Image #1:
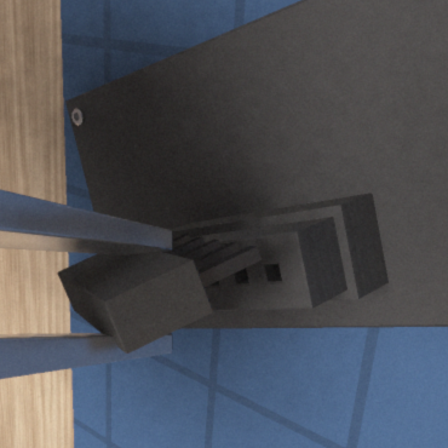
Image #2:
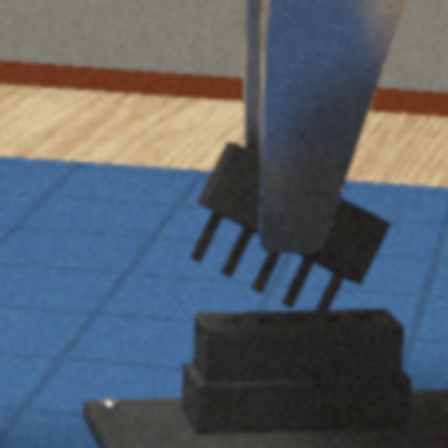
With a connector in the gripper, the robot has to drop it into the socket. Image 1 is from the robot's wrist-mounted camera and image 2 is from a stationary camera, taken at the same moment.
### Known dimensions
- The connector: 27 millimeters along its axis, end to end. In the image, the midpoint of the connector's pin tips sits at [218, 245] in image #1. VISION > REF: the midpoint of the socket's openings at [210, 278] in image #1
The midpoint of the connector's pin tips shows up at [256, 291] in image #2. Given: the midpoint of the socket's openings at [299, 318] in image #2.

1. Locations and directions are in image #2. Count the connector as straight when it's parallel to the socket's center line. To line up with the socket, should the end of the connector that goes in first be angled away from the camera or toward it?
away
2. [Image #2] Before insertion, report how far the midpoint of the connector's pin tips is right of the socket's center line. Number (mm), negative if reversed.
-10
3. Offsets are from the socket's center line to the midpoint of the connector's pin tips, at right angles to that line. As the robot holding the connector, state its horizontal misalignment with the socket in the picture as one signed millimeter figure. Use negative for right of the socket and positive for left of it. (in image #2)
+10 mm
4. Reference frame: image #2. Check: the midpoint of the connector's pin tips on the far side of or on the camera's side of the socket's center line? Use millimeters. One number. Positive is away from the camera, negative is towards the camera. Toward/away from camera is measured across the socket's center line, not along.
-11
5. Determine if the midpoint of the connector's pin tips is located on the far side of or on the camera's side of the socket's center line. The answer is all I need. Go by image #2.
camera's side
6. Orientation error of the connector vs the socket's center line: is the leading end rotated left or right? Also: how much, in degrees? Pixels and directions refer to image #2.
left, 24°
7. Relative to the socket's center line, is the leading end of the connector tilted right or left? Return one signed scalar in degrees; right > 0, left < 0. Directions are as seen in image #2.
-24
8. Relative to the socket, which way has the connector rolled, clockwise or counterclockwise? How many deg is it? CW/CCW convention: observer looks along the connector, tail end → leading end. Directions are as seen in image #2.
clockwise, 1°
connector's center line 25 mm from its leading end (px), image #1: [97, 302]
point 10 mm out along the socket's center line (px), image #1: [177, 291]
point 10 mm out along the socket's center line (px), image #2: [301, 276]
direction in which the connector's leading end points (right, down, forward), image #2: [-0.44, 0.89, 0.08]
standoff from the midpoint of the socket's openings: 9 mm
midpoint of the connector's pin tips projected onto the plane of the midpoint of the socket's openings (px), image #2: [254, 330]
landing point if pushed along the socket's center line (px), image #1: [248, 233]
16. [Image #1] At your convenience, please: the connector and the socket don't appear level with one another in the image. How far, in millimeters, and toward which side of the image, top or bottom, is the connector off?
Toward the top, 5 mm
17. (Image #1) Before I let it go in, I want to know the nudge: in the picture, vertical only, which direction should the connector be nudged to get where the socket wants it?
Down
